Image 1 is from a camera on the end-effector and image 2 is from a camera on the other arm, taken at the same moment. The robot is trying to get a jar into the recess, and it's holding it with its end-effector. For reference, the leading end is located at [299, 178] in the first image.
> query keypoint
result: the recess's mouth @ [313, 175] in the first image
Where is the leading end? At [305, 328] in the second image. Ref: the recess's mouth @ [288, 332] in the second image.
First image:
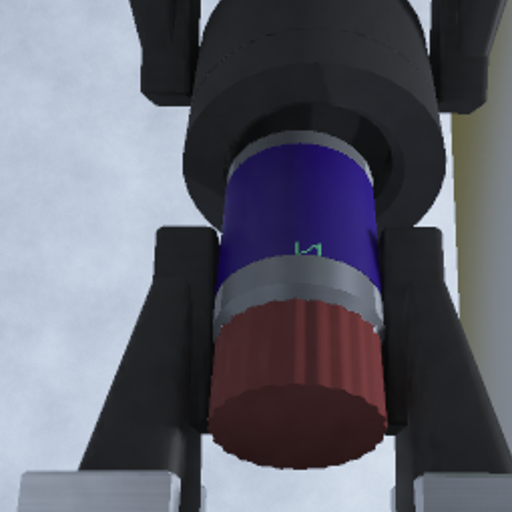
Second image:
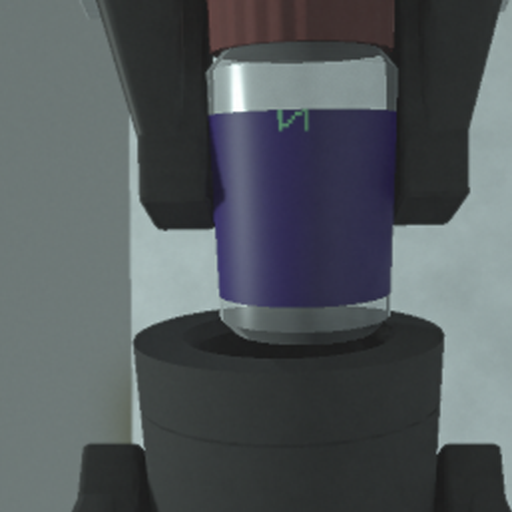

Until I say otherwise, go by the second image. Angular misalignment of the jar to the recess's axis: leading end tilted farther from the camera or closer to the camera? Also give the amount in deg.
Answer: 0°
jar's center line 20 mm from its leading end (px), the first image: [298, 273]
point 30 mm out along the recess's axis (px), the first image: [315, 325]
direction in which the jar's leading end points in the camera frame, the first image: [0.01, -0.77, 0.64]
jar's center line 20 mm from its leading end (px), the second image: [303, 172]
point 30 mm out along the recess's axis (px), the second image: [283, 87]
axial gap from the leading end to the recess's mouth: 0 mm
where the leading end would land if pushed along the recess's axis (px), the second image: [305, 331]
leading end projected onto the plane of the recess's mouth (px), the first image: [299, 177]
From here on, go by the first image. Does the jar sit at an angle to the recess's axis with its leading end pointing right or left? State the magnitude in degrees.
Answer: 0°
